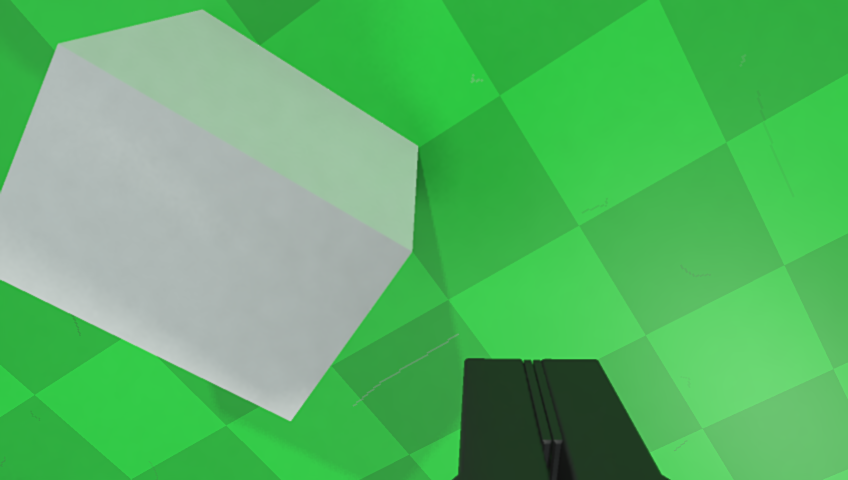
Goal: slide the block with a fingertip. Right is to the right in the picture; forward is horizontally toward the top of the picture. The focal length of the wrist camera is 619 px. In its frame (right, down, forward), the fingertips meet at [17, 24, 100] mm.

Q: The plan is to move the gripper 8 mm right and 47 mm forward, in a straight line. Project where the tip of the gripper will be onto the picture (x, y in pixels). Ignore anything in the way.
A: [618, 91]

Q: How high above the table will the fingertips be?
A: 32 mm

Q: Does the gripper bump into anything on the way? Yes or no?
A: No

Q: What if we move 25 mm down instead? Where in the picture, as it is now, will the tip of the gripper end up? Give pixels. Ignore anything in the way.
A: [510, 306]

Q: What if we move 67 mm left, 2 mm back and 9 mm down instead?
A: [142, 362]

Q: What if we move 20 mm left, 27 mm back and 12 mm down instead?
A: [410, 457]

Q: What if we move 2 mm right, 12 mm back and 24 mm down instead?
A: [517, 359]

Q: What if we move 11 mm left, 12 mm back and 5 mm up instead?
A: [461, 470]
